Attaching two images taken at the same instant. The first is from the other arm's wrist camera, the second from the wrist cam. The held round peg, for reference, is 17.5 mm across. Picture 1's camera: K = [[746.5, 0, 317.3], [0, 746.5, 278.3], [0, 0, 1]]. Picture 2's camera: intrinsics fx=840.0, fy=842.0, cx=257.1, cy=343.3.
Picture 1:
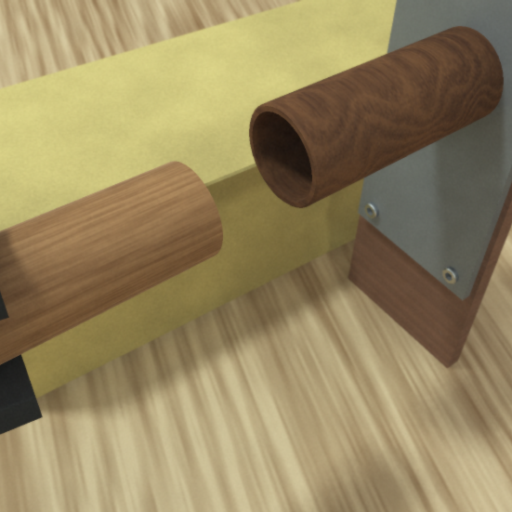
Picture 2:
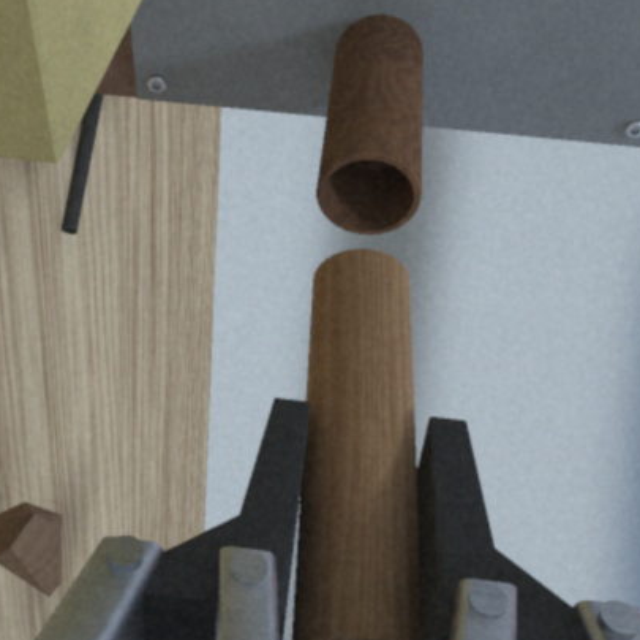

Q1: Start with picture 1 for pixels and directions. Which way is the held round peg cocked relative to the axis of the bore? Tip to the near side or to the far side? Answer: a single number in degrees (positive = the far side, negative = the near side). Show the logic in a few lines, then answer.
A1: If it were straight, the held round peg would be seen about 67° from end-on
It's seen about 63° from end-on
Its back end leans 67 - 63 = 4° to the near side, so its tip points to the far side
Answer: +4

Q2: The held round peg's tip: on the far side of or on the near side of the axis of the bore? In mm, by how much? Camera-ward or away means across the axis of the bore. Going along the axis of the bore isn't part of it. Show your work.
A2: Picture 1: tip at [191, 210], bore at [281, 157]
Picture 2: tip at [360, 282], bore at [368, 196]
Let g be the gap along the axis, d the offset away from picture 1's camera, and s the offset downward in picture 1
s ≈ 1.8 mm
In picture 1 it looks 17.7 mm out along the axis: 0.86 g + 0.51 d = 17.7
In picture 2 it looks 15.5 mm out along the axis: 0.63 g - 0.56 d + 0.54 s = 15.5
Solving: g = 21.6 mm, d = -1.7 mm
Answer: 1.7 mm to the near side
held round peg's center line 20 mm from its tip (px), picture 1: [86, 257]
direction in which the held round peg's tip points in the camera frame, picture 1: [0.73, -0.42, 0.54]
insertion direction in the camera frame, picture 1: [0.76, -0.43, 0.49]
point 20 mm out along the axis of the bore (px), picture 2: [362, 267]
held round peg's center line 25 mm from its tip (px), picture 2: [359, 395]
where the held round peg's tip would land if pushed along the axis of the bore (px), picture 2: [366, 206]
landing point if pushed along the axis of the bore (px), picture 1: [289, 164]

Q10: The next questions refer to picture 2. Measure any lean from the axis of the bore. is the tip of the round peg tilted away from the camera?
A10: no

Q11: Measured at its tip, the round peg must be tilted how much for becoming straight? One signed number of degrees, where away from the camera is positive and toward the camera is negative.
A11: +2°

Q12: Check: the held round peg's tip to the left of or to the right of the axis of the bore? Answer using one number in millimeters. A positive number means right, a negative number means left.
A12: -0.1
